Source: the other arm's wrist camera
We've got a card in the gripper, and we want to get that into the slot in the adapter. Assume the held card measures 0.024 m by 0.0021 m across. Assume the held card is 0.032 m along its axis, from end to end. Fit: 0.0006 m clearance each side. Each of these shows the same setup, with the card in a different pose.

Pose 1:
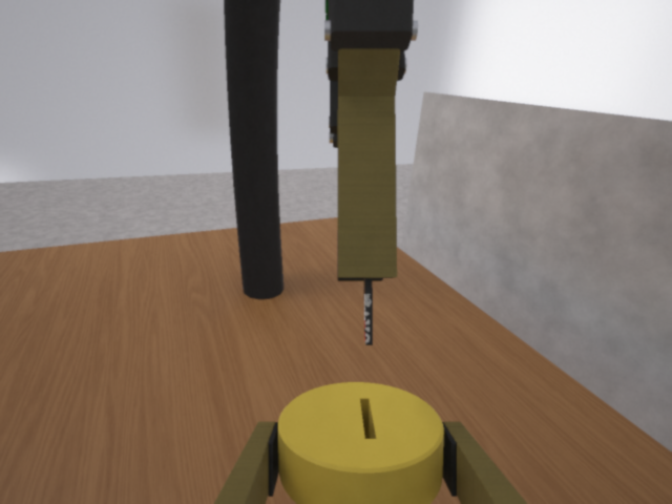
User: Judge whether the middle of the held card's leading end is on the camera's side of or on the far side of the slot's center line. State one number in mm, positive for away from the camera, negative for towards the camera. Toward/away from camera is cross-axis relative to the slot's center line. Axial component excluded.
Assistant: -2.4

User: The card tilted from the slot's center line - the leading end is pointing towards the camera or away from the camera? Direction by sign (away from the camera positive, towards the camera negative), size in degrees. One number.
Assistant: -11.3
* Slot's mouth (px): x=367, y=416
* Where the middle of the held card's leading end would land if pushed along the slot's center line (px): x=367, y=420
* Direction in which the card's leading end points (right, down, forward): [0.00, 0.99, -0.11]

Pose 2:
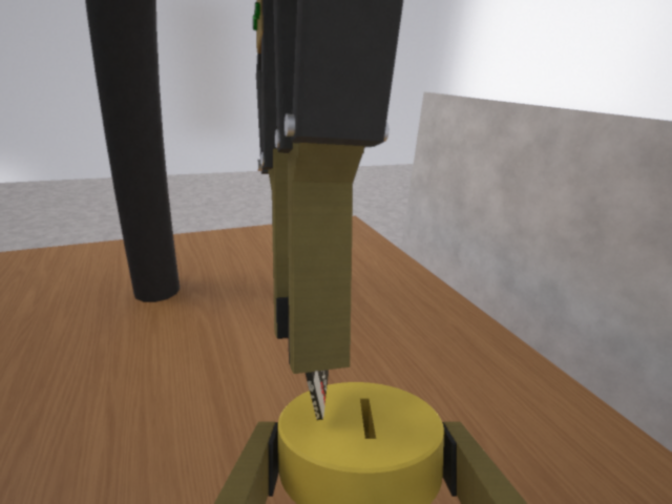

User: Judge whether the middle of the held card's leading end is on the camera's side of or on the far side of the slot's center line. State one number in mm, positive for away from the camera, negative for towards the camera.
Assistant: 3.7

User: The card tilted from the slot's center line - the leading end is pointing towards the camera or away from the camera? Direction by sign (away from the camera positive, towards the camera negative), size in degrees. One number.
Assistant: 12.9
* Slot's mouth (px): x=367, y=416
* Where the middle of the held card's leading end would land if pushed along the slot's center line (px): x=323, y=410
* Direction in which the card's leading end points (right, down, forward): [0.18, 0.94, 0.30]

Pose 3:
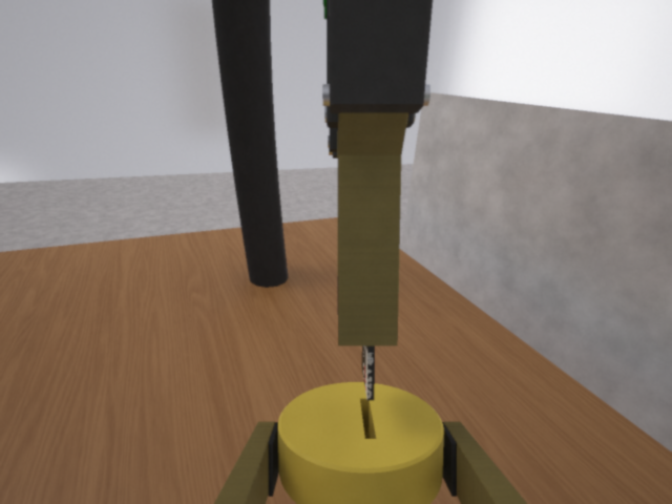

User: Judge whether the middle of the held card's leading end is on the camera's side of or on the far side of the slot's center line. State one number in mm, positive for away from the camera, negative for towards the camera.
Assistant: 0.0

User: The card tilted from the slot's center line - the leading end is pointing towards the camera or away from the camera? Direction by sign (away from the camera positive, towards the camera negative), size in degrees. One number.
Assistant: 0.0
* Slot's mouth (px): x=367, y=416
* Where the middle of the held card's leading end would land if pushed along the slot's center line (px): x=367, y=416
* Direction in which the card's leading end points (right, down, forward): [0.00, 1.00, 0.09]
